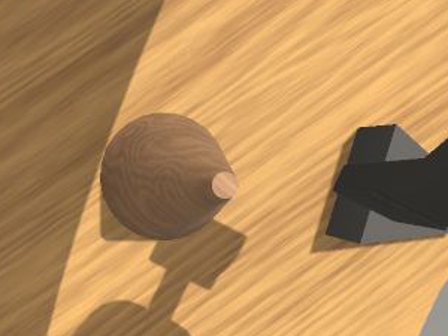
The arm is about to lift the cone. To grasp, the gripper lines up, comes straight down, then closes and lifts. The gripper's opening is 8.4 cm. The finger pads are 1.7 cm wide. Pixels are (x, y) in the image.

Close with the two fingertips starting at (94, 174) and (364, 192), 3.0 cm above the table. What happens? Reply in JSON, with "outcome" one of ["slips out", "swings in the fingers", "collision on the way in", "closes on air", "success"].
{"outcome": "success"}
